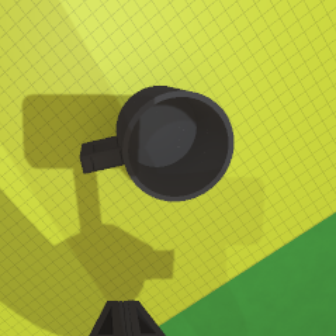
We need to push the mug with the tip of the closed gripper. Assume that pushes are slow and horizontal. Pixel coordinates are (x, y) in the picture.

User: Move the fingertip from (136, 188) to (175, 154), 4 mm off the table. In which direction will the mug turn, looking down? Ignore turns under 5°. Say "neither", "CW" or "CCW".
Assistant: CCW
